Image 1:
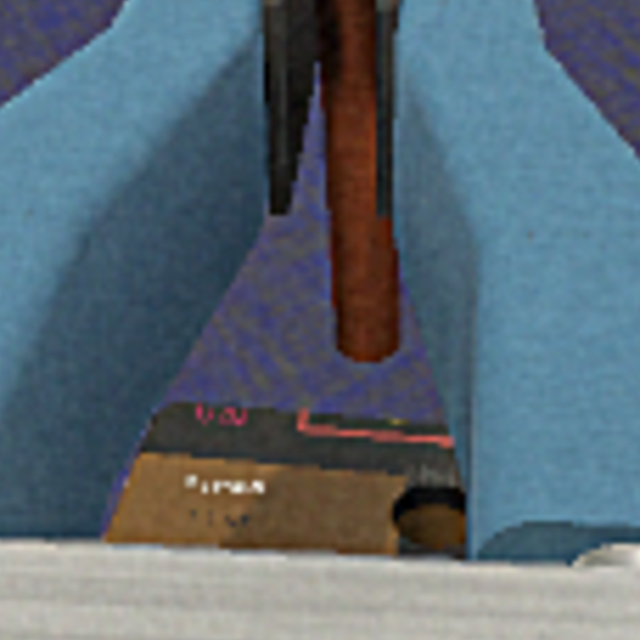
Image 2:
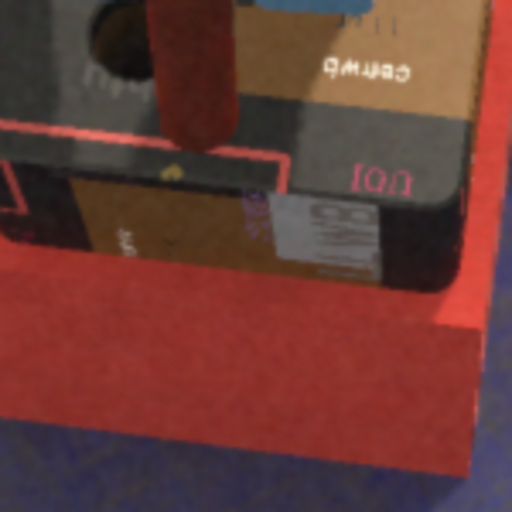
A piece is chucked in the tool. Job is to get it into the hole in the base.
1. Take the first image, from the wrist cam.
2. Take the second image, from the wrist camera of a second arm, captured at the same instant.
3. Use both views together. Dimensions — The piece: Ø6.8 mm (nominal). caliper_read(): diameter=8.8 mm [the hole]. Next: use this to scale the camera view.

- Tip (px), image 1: [368, 340]
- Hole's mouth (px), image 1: [435, 511]
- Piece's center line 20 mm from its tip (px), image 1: [360, 171]
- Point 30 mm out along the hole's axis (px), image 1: [442, 245]
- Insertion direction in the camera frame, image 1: [-0.01, 0.92, 0.39]
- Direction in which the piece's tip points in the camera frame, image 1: [0.03, 0.90, 0.43]
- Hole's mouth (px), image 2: [138, 33]
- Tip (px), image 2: [198, 116]
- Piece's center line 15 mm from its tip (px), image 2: [192, 43]
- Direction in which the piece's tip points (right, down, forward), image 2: [0.02, 0.37, 0.93]
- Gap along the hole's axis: 10.9 mm
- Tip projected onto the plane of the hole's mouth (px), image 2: [207, 159]
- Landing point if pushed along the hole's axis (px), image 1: [367, 427]
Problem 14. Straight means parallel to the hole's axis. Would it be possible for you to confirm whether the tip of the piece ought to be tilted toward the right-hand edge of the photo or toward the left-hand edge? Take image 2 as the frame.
It ought to be tilted toward the right-hand edge.
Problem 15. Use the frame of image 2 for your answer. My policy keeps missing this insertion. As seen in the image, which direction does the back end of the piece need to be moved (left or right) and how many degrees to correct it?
Left, 3 degrees
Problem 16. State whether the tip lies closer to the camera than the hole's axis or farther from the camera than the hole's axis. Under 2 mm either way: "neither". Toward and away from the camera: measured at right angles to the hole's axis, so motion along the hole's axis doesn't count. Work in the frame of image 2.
Closer
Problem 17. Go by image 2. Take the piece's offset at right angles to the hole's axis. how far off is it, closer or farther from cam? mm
closer, 13.3 mm
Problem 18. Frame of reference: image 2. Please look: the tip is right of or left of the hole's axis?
Right
